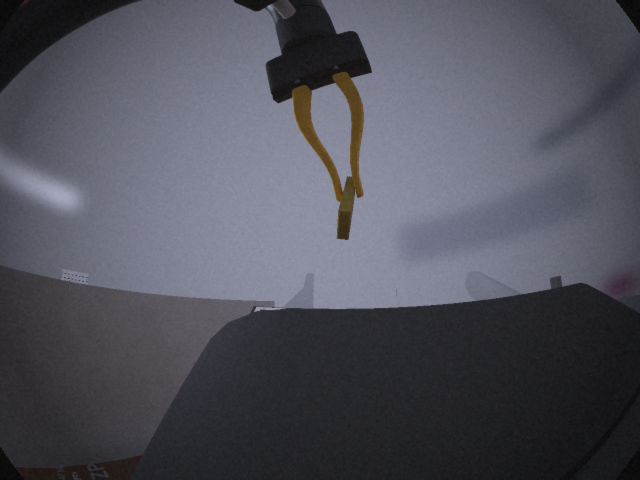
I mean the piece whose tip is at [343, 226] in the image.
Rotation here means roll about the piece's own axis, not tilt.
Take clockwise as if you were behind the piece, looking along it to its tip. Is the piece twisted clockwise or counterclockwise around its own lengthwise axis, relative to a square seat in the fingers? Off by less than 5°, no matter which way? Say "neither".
Counterclockwise
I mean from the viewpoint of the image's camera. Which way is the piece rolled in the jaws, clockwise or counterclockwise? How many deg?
Clockwise, 20°
